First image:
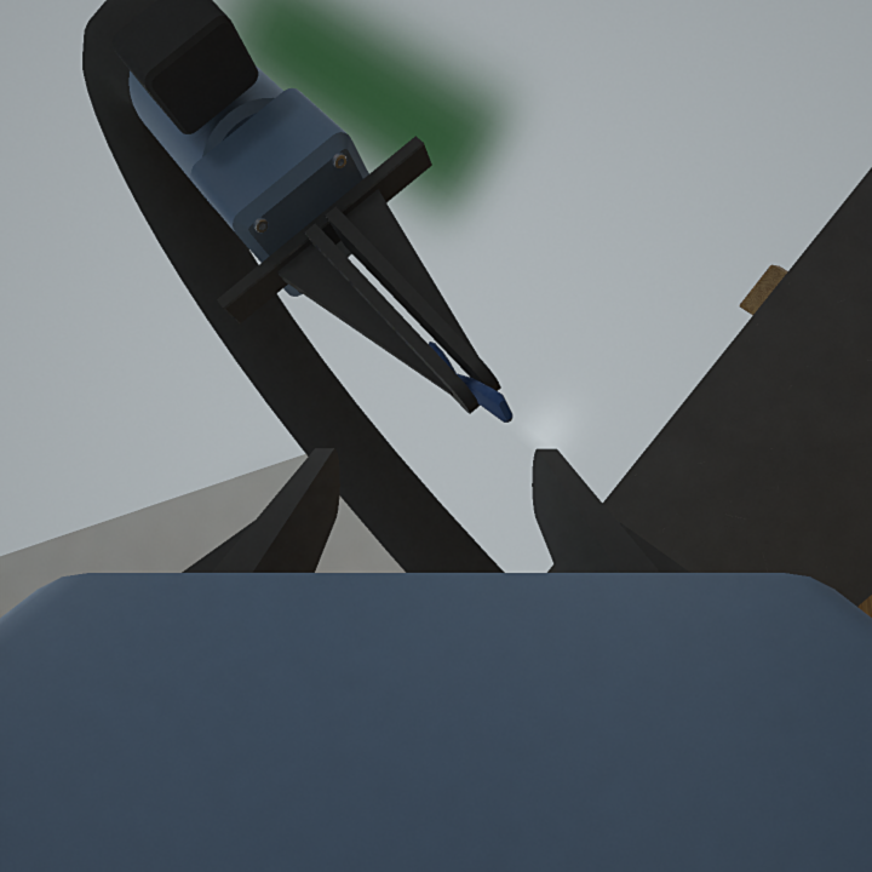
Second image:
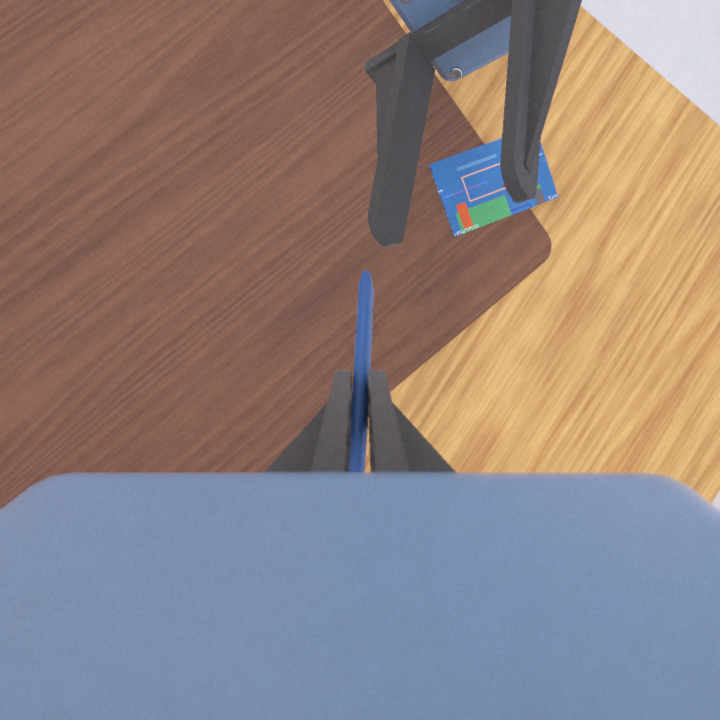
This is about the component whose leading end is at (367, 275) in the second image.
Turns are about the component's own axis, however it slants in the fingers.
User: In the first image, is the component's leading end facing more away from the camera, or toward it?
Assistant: Toward
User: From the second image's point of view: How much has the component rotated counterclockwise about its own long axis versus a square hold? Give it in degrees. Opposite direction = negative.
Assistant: 12
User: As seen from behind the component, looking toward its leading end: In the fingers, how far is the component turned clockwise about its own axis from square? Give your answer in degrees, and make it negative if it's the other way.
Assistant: -12
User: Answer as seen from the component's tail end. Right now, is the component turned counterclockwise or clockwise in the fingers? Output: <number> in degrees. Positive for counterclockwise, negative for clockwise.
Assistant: 12
